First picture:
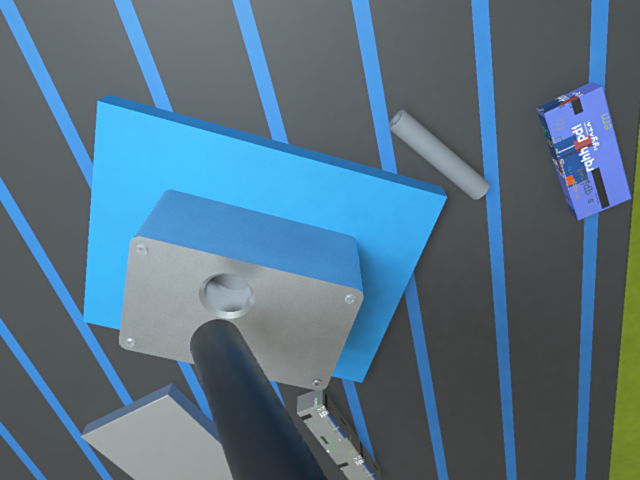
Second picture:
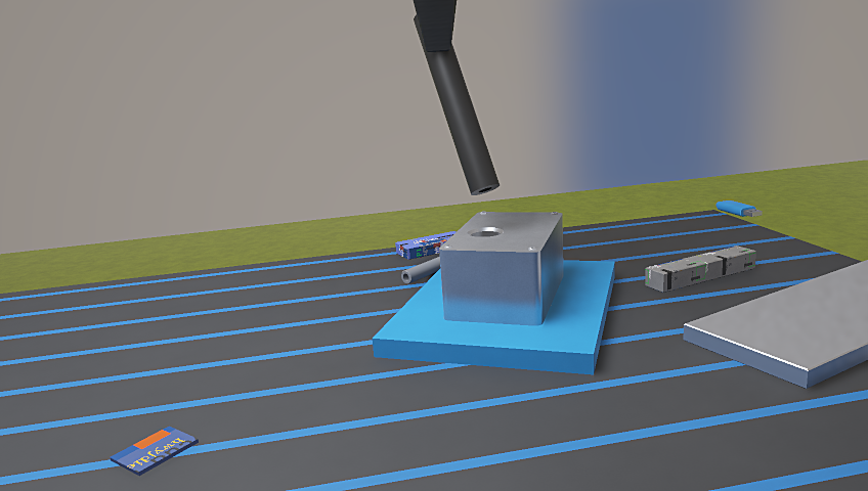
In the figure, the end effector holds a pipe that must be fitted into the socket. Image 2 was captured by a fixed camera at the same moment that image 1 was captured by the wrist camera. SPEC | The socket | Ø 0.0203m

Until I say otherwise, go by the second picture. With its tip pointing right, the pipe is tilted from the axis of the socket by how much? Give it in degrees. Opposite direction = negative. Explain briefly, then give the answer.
Tip at (485, 189)
50 mm back along its center line: (462, 119)
If it were straight, that would be at (481, 112)
The difference has a component of 20.4 px left
At about 1.55 px/mm, that's 20.4 / 1.55 = 13.2 mm
Its back end leans asin(13.2 / 50) = 15° that way, so its tip points right
=> 15
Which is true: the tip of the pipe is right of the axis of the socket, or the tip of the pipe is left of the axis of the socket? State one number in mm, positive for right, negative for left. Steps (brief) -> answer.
Tip at (485, 189), socket at (485, 232)
Gap along the axis ≈ 28.3 mm
Pushed straight in, it lands at (487, 231)
Its miss has a component of 2.0 px right
Scale that way ≈ 1.51 px/mm
Offset = 2.0 / 1.51 = 1.3 mm
=> 1.3
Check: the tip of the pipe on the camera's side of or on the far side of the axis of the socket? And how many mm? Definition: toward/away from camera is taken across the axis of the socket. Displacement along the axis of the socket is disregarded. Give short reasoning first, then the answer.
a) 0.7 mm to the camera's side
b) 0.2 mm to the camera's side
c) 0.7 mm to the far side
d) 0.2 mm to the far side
The second picture: tip at (485, 189), socket at (485, 232)
The first picture: tip at (216, 343), socket at (226, 296)
Let g be the gap along the axis, d the offset away from the second picture's camera, and s the offset to the right in the second picture
s ≈ 1.4 mm
In the second picture it looks 27.5 mm out along the axis: 0.97 g + 0.26 d = 27.5
In the first picture it looks 1.1 mm across the axis (right is positive): 0.96 d + 0.28 s = 1.1
Solving: g = 28.2 mm, d = 0.7 mm
=> c
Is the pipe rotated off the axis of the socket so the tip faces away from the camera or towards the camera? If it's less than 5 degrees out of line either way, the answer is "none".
towards
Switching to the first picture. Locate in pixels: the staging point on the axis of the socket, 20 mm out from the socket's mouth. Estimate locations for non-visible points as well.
(218, 326)
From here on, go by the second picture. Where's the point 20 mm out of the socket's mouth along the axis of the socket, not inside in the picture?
(483, 202)
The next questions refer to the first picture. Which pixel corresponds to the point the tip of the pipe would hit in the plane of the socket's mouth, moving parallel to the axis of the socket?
(228, 299)
